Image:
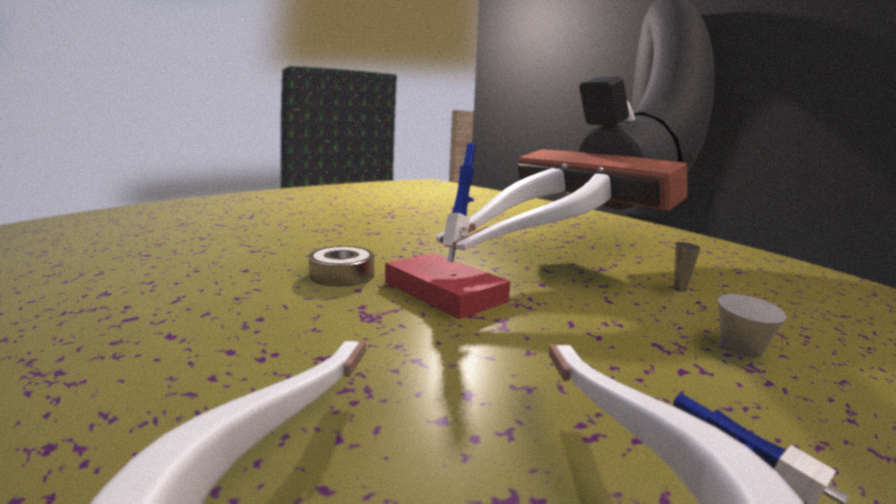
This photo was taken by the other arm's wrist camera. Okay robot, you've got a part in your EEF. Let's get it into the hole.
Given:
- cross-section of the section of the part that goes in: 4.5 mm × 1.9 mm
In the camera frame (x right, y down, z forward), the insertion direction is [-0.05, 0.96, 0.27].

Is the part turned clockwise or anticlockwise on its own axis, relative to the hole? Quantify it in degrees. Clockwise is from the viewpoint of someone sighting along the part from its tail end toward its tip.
Can't tell exactly from this view: somewhere between 31° clockwise and 30° anticlockwise. A closer look or another angle would help.
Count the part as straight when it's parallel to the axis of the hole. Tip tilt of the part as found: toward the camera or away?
As found, the tip is tilted 27° toward the camera.
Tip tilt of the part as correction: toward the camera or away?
As correction, the tip should be tilted 27° away from the camera.
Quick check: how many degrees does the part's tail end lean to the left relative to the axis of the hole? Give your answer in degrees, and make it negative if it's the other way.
-7
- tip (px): (450, 261)
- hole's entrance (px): (453, 275)
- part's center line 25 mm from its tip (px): (458, 220)
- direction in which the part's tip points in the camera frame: [-0.17, 0.97, -0.19]
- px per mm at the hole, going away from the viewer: 0.5
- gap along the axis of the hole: 8 mm
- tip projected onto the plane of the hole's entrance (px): (450, 274)
